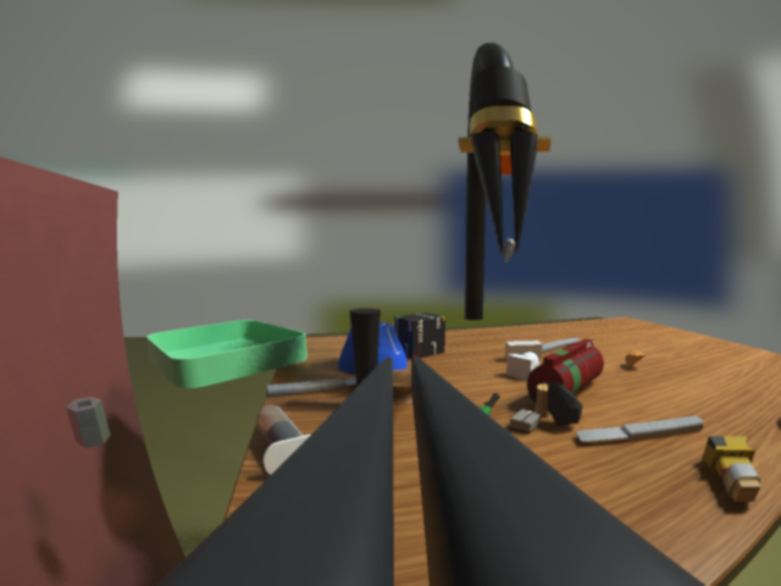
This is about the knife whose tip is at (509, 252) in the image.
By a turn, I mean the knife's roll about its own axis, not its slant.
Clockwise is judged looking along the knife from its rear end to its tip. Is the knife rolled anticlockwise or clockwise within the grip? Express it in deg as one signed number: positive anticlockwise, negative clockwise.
16
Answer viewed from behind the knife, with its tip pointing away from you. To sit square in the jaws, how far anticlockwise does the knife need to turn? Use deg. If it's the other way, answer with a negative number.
-16
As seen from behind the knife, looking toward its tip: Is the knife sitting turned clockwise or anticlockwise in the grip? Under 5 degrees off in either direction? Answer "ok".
Anticlockwise
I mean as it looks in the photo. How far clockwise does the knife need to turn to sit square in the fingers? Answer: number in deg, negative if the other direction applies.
-16
